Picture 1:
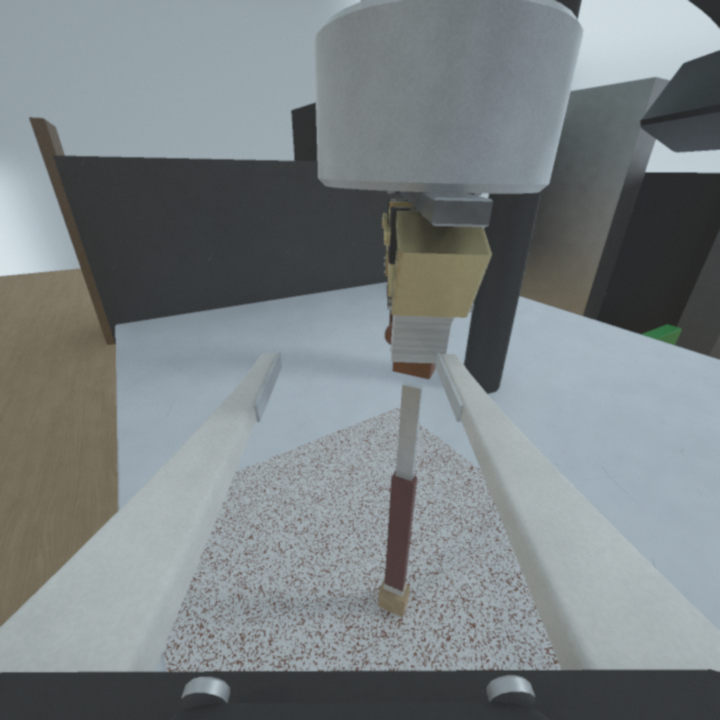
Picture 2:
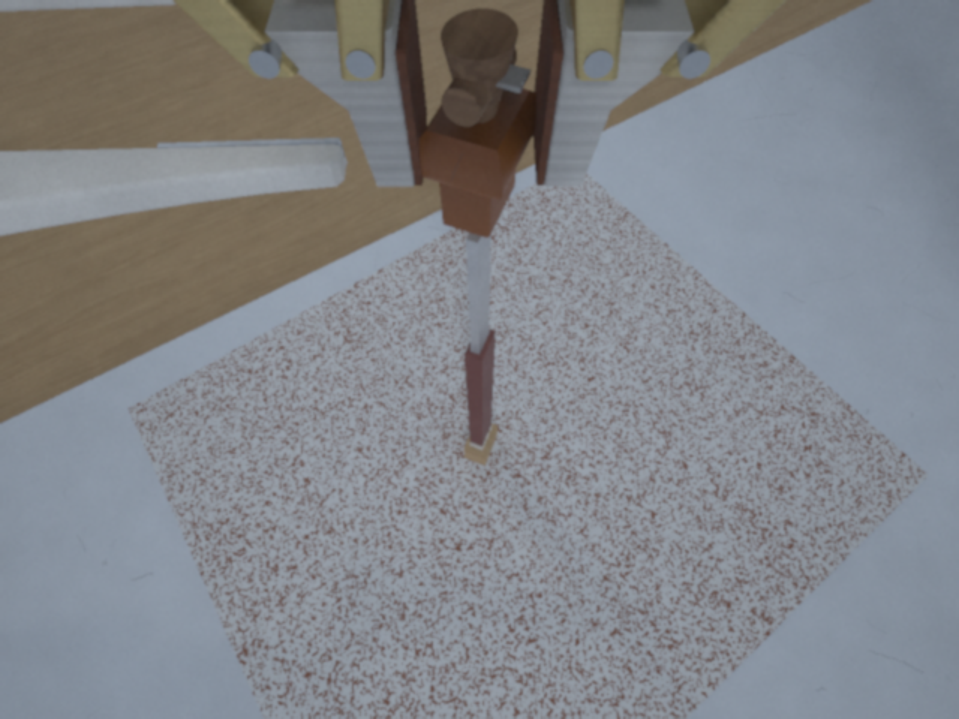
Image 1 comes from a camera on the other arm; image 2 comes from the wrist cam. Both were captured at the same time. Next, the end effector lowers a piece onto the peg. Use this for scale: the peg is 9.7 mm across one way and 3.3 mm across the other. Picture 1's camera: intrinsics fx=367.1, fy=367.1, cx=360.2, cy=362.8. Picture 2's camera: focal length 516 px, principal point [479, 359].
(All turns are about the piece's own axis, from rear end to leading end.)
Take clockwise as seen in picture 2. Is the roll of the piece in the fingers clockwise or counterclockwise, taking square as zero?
Clockwise

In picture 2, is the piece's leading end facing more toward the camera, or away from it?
Away
